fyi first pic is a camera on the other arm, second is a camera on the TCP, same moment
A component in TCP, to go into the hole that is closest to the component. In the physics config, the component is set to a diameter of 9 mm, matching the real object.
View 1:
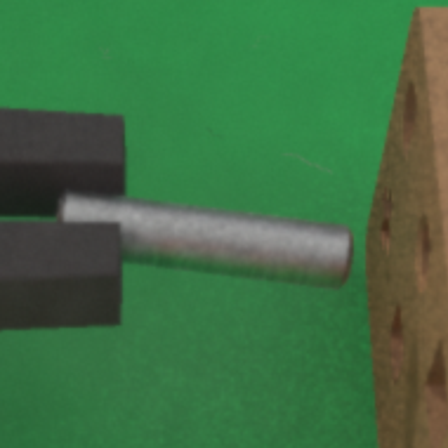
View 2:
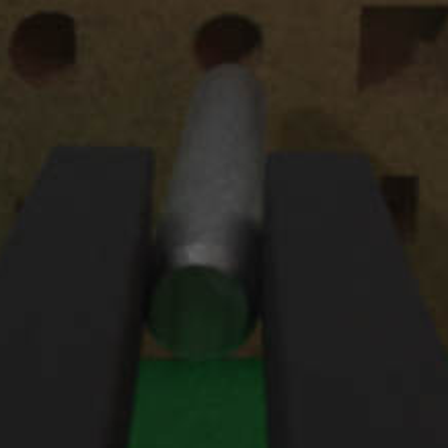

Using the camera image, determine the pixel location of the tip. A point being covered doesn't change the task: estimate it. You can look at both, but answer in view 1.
(348, 258)
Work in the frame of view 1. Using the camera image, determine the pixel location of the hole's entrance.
(422, 253)
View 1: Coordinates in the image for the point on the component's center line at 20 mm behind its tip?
(204, 239)
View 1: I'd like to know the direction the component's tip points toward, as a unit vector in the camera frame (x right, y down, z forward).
[0.99, 0.12, 0.07]
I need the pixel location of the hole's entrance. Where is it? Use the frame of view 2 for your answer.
(230, 51)
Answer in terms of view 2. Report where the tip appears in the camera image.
(230, 97)
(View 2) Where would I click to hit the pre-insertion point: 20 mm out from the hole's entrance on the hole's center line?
(230, 131)
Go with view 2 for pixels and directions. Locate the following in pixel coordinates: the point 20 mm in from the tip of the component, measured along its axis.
(218, 176)
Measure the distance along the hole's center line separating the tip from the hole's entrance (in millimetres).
10.0
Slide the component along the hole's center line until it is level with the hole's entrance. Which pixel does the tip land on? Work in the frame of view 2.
(230, 60)
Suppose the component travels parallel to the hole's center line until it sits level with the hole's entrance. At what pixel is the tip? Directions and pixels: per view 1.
(420, 259)
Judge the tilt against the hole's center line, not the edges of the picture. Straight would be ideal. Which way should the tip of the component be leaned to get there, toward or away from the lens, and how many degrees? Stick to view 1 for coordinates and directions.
Toward the lens, 3°
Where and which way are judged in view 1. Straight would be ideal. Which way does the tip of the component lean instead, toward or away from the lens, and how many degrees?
Away from the lens, 3°
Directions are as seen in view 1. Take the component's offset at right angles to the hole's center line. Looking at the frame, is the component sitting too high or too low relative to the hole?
Too low
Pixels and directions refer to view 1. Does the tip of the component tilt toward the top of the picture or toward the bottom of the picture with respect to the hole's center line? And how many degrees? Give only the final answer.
6° down
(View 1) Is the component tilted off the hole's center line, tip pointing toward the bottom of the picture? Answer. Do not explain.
Yes
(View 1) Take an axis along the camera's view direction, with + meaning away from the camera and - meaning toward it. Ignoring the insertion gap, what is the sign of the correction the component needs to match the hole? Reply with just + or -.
-
